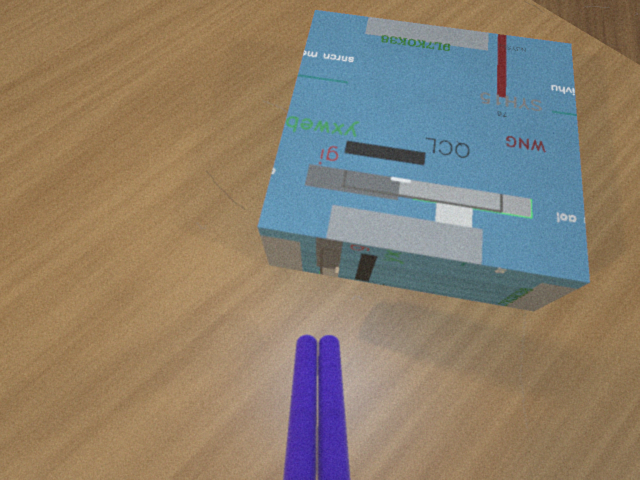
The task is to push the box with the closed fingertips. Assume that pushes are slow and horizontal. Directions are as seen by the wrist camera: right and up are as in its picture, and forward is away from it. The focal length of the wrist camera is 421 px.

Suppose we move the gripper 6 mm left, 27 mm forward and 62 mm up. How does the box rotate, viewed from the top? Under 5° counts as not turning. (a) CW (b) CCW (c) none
a

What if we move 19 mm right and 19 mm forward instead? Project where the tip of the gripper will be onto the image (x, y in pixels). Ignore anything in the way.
(382, 333)

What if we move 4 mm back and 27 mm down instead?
(317, 466)

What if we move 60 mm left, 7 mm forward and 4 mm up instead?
(91, 327)

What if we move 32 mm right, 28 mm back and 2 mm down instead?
(495, 404)
